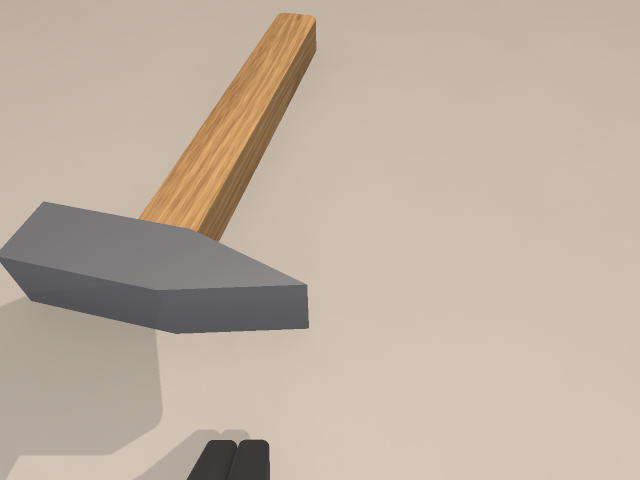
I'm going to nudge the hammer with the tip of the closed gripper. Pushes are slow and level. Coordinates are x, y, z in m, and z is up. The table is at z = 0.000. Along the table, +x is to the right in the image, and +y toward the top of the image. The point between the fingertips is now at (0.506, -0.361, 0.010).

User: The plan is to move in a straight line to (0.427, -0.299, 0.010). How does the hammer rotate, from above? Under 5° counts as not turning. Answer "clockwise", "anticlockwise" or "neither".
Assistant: clockwise

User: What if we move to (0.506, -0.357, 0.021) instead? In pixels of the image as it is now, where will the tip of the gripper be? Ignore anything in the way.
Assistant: (233, 434)

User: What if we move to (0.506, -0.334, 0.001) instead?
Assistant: (252, 377)

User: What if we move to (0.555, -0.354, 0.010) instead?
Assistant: (441, 438)
